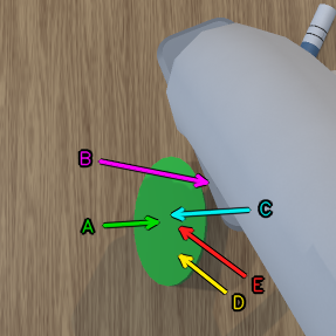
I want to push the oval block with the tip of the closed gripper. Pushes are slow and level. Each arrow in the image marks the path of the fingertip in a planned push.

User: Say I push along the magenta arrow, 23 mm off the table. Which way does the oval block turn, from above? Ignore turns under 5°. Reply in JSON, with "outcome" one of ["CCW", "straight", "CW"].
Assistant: {"outcome": "CW"}
